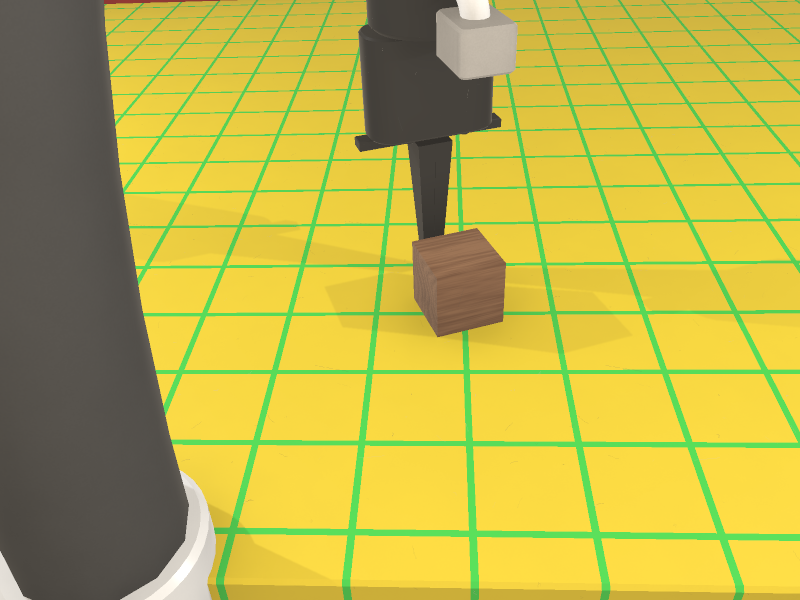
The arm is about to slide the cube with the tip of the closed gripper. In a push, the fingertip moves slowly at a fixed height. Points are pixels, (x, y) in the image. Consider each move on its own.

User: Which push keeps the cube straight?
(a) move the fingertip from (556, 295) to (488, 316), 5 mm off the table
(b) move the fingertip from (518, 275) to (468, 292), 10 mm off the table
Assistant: (b)

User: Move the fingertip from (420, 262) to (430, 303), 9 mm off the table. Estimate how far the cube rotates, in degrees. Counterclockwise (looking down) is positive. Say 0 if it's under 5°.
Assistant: 32

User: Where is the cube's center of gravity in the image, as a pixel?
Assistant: (457, 281)
